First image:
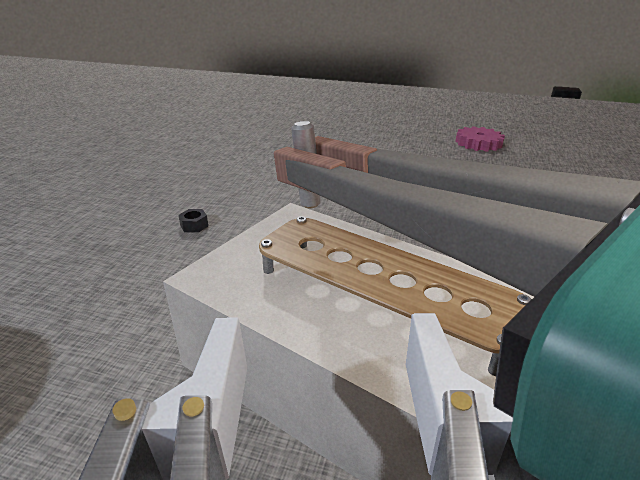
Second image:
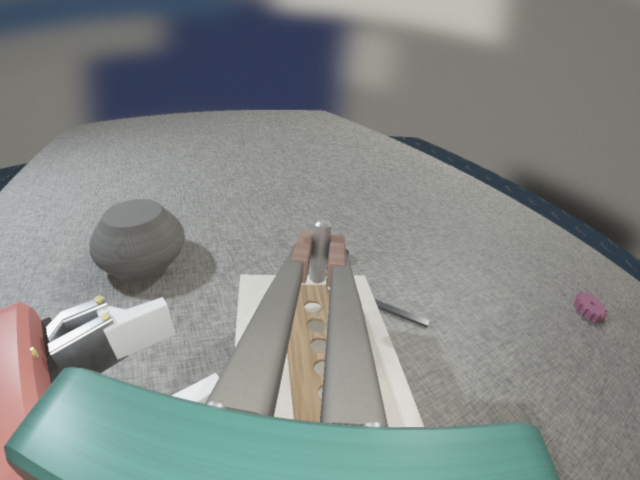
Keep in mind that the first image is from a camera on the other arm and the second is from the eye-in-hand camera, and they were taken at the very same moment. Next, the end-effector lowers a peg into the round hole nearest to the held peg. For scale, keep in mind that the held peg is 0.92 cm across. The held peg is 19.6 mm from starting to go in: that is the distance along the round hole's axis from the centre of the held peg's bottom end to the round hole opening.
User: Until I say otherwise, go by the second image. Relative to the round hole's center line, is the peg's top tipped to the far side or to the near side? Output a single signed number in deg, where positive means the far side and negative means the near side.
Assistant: 6
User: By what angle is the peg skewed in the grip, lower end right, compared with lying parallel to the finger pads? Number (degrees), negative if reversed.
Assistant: 0
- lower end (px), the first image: [311, 205]
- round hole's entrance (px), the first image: [311, 243]
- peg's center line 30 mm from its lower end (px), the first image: [303, 137]
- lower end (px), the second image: [317, 280]
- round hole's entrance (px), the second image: [313, 306]
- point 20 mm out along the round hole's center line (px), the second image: [317, 280]
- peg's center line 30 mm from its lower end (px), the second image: [322, 231]
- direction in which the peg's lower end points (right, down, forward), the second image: [-0.09, 0.91, 0.40]
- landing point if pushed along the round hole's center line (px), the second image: [313, 306]
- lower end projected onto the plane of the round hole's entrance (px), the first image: [311, 243]
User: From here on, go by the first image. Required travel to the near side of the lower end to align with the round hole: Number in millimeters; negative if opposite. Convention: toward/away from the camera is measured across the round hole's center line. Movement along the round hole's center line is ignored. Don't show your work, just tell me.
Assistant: 0.2
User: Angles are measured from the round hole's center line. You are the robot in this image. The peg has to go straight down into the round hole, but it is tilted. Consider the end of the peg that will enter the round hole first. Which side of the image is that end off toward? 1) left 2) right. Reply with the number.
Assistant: 2
